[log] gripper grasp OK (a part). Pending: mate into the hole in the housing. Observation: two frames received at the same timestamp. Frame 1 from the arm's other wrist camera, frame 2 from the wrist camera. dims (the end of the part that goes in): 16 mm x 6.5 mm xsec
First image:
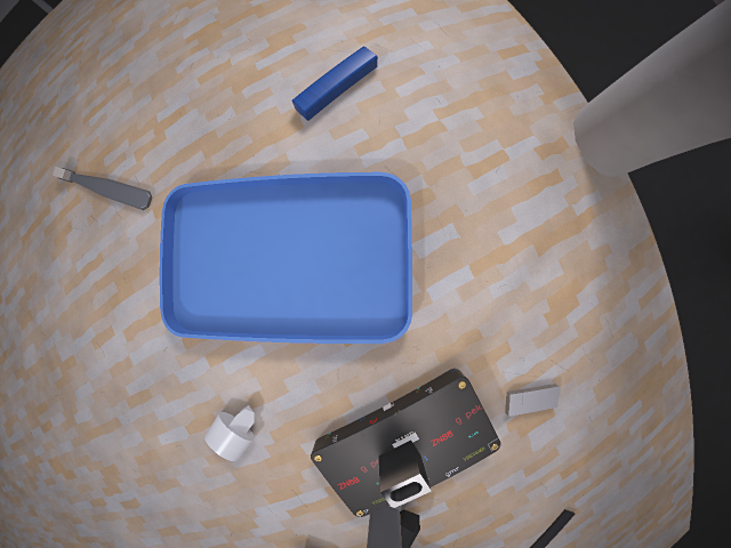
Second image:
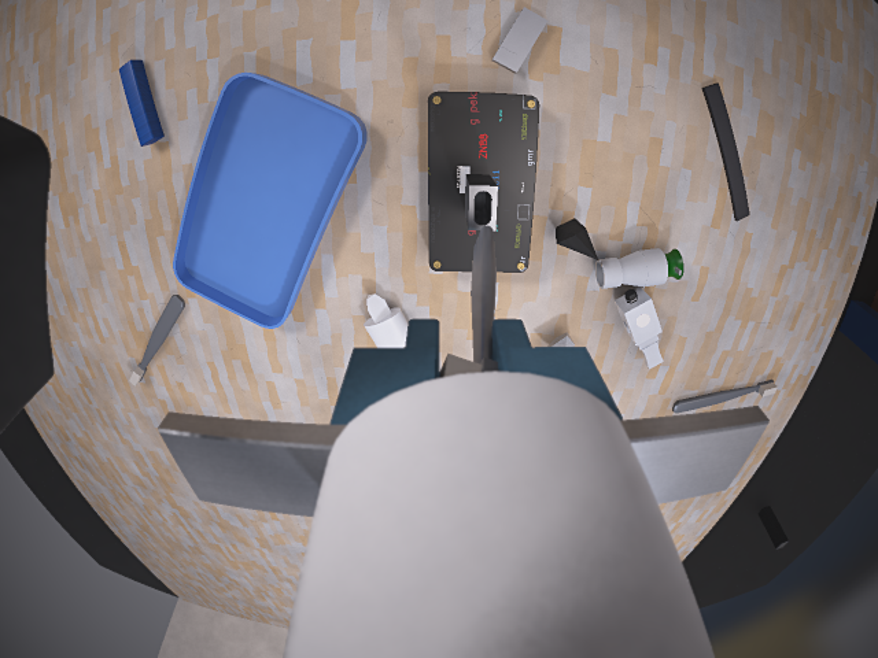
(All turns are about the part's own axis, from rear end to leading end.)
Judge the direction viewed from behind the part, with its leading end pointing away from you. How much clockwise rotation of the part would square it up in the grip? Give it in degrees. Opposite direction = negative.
-19
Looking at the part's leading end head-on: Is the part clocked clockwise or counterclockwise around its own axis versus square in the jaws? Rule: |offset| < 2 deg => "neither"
Counterclockwise
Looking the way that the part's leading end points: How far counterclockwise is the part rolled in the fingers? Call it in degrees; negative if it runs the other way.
-19
